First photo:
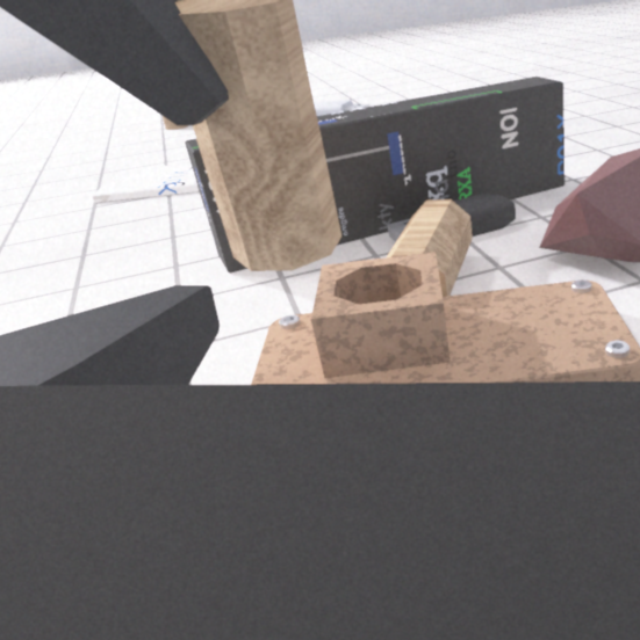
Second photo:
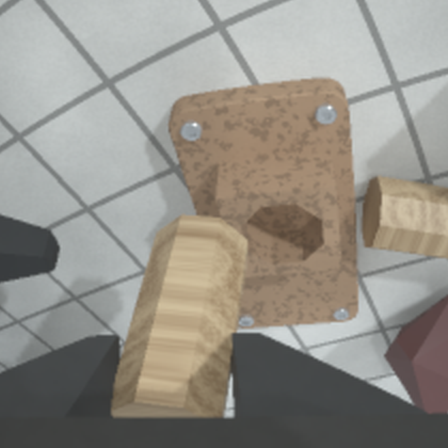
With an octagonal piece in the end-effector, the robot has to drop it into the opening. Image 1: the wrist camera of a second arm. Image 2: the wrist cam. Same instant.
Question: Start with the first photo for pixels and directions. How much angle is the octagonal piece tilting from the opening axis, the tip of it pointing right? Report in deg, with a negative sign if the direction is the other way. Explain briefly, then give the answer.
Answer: Tip at (288, 246)
30 mm back along its center line: (245, 79)
If it were straight, that would be at (248, 76)
The difference has a component of 2.4 px left
At about 6.37 px/mm, that's 2.4 / 6.37 = 0.4 mm
Its back end leans asin(0.4 / 30) = 1° that way, so its tip points right
Answer: 1
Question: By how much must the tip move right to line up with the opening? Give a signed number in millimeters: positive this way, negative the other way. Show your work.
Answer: Tip at (288, 246), opening at (378, 282)
Gap along the axis ≈ 16.5 mm
Pushed straight in, it lands at (307, 323)
Its miss has a component of 77.8 px left
Scale that way ≈ 4.86 px/mm
Offset = 77.8 / 4.86 = 16.0 mm
Answer: 16.0
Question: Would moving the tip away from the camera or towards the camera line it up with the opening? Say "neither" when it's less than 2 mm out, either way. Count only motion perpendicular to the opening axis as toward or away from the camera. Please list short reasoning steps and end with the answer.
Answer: The first photo: tip at (288, 246), opening at (378, 282)
The second photo: tip at (202, 249), opening at (283, 235)
Let g be the gap along the axis, d the offset away from the first photo's camera, and s the offset to the right in the first photo
s ≈ -16.0 mm
In the first photo it looks 9.2 mm out along the axis: 0.91 g + 0.42 d + 0.02 s = 9.2
In the second photo it looks -16.5 mm across the axis (right is positive): 0.97 d + 0.24 s = -16.5
Solving: g = 16.5 mm, d = -13.1 mm
Answer: away
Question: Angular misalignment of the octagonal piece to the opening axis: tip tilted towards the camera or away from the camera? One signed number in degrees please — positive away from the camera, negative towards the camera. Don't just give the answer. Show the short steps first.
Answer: If it were straight, the octagonal piece would be seen about 70° from end-on
It's seen about 65° from end-on
Its back end leans 70 - 65 = 5° towards the camera, so its tip points away from the camera
Answer: 5
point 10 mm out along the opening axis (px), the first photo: (371, 240)
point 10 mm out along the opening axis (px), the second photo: (284, 265)
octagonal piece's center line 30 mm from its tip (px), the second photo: (176, 373)
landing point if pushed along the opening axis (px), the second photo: (207, 198)
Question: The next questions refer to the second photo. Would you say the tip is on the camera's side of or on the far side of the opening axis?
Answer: camera's side
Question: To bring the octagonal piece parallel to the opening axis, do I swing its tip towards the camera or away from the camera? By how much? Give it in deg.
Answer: away, 1°
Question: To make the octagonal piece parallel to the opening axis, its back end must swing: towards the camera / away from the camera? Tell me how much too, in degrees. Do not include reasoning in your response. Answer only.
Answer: towards, 1°
